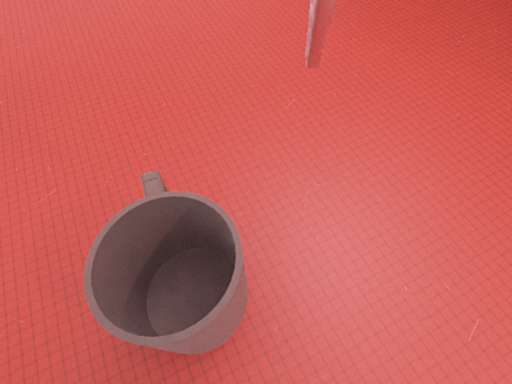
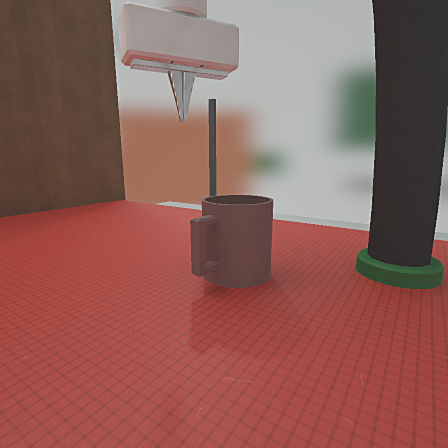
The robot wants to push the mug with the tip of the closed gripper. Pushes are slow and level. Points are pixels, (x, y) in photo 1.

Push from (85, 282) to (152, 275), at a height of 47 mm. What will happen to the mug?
It slides along with almost no turn.
